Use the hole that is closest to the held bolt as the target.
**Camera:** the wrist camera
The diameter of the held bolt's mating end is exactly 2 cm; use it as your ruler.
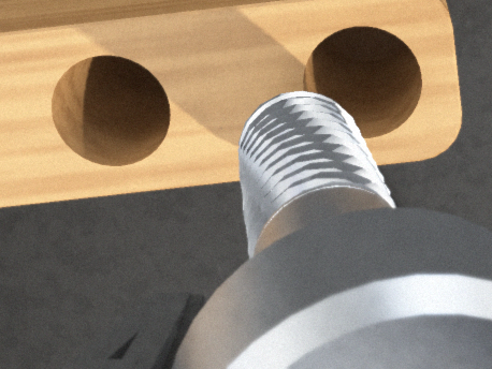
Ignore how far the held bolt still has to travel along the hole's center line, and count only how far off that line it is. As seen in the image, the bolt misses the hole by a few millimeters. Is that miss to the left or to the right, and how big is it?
To the left, 8.7 mm
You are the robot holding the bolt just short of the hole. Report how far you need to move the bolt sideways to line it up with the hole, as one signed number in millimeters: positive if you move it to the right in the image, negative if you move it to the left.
+8.7 mm
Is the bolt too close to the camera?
No.
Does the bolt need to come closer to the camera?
Yes.
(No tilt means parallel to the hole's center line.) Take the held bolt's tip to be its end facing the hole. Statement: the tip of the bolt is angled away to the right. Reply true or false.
false
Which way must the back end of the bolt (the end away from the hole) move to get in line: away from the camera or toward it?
Away from the camera
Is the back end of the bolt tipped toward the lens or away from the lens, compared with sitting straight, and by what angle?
Toward the lens, 4°
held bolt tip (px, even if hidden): [298, 146]
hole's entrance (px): [362, 83]
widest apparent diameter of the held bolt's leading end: 112 px
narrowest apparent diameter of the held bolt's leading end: 102 px
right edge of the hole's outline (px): [420, 93]
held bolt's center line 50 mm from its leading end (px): [352, 324]
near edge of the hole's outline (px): [373, 27]
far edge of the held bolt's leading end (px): [289, 197]
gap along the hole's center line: 8.3 mm
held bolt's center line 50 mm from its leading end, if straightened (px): [247, 344]
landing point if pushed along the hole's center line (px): [303, 125]
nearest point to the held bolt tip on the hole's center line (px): [360, 100]
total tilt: 13°
